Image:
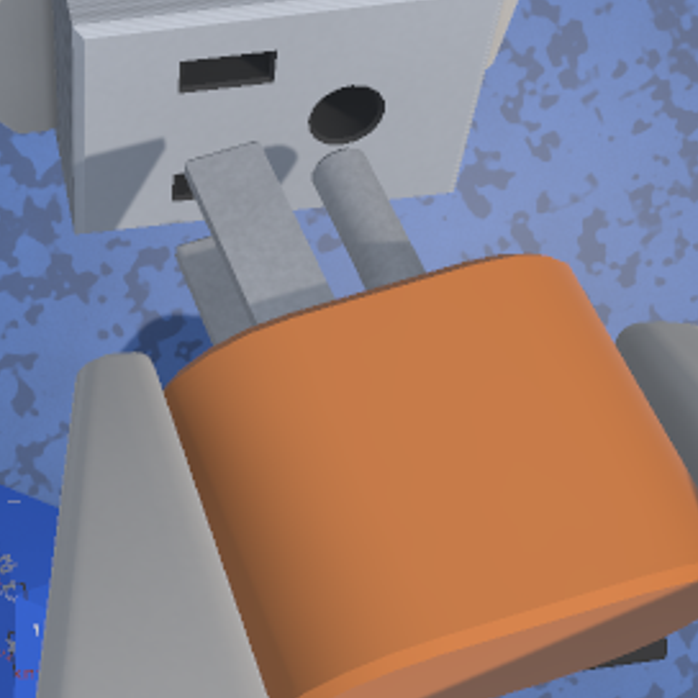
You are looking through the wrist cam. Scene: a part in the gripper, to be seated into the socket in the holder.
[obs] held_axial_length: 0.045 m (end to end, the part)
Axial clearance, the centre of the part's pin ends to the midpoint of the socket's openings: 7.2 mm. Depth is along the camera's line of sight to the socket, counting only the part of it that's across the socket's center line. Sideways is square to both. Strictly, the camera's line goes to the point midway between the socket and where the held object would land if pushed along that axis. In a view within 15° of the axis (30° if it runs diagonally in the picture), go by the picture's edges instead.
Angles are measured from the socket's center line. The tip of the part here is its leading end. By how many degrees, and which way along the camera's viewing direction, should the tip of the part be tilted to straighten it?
15° away from the camera
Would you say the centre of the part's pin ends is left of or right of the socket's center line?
Left
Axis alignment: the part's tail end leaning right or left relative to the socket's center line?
Right
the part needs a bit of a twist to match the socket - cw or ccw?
cw
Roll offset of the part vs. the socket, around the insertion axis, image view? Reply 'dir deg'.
ccw 3
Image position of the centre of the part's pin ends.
(270, 181)
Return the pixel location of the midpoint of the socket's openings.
(279, 123)
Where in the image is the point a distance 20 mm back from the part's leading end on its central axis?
(364, 378)
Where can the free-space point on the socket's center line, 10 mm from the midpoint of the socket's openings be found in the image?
(305, 200)
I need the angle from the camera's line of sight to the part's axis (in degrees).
60
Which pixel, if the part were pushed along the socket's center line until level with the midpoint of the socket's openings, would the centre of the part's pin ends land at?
(252, 127)
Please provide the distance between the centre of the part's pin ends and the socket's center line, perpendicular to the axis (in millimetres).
2.4
